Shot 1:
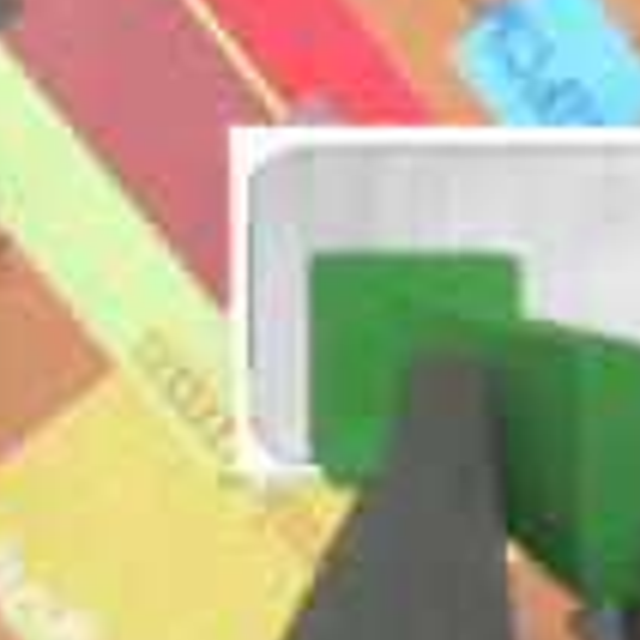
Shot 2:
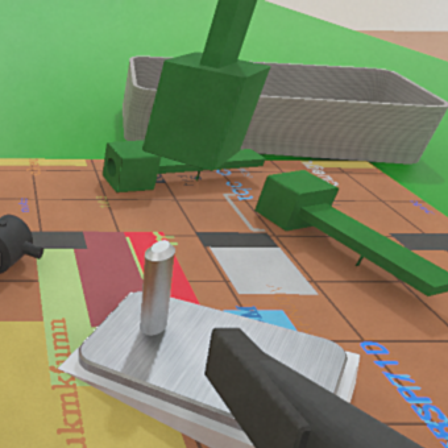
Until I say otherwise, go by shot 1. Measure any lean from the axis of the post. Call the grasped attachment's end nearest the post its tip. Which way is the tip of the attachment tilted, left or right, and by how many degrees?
Left, 10 degrees
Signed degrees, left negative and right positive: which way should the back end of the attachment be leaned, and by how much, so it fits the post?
-10°
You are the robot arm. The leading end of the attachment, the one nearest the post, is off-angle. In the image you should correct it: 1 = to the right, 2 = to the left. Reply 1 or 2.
1
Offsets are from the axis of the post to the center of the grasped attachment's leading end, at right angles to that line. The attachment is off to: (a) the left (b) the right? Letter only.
b
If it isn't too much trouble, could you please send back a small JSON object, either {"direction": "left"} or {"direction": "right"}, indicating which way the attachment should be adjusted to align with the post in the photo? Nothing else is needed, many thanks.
{"direction": "left"}
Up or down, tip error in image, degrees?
Down 4°
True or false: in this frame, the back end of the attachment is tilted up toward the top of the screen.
True
